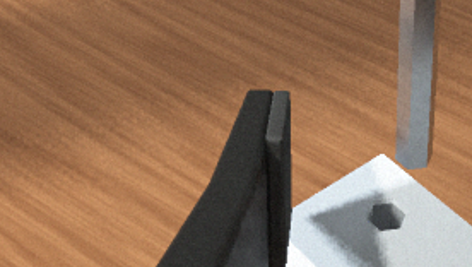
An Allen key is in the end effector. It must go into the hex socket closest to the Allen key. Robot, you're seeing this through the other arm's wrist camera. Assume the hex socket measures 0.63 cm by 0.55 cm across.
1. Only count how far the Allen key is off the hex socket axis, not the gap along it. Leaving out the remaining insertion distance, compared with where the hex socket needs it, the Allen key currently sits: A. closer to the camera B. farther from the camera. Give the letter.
B

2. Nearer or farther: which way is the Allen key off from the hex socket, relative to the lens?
Farther

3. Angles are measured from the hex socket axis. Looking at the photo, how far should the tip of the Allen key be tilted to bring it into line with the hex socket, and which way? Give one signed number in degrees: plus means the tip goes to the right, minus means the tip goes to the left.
-2.6°

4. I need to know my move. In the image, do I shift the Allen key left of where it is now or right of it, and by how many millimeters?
Left of it, 3.4 mm
